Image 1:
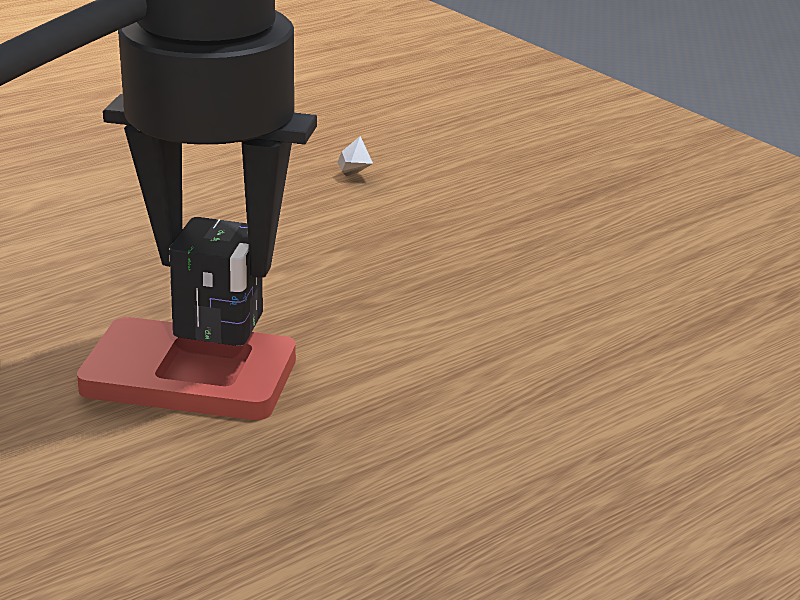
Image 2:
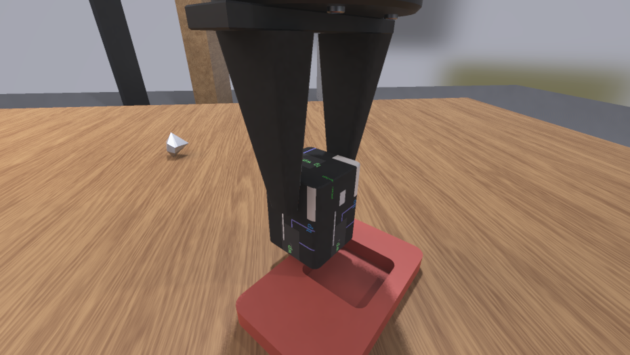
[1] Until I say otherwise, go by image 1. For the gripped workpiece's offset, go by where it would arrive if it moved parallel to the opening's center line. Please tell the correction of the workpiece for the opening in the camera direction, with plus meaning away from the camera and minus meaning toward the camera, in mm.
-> -23.5 mm
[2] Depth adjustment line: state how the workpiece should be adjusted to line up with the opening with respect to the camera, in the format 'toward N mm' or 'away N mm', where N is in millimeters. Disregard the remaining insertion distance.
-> toward 23.5 mm
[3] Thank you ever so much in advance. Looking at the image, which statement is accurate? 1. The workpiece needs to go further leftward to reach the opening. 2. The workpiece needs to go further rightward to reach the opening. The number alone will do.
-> 1
